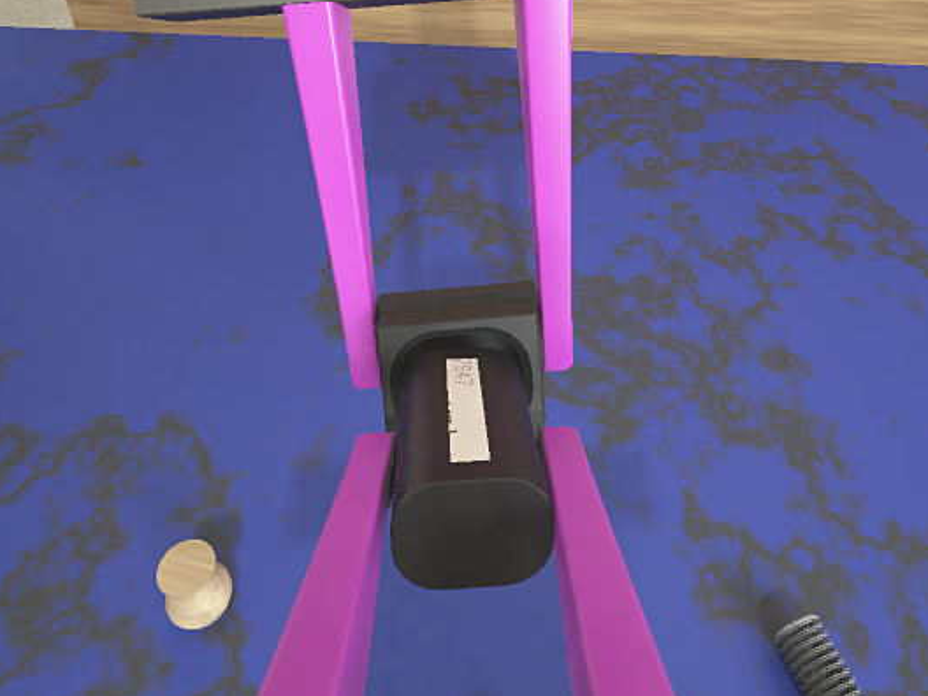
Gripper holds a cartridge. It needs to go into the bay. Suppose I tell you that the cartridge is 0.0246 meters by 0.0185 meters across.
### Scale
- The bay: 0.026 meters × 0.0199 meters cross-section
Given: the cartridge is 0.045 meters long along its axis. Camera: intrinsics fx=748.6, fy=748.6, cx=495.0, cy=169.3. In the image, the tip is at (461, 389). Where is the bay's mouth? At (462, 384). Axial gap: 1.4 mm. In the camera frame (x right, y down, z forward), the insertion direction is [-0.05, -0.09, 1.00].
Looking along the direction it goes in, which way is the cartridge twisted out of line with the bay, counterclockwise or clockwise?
It's twisted 3° clockwise out of line.

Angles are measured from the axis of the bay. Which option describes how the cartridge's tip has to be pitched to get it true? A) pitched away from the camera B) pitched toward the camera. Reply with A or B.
A

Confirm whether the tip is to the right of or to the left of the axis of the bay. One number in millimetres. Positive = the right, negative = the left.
-0.1

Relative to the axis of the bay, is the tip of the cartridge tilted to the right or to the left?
Left

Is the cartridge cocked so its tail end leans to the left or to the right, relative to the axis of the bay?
Right

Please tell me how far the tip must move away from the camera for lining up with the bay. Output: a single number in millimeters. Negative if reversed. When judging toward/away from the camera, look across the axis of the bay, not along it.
-0.6
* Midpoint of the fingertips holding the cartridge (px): (467, 437)
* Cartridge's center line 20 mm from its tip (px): (465, 443)
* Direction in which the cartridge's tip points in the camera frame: [-0.08, -0.20, 0.98]
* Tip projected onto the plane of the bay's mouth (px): (461, 386)
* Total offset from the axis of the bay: 0.6 mm
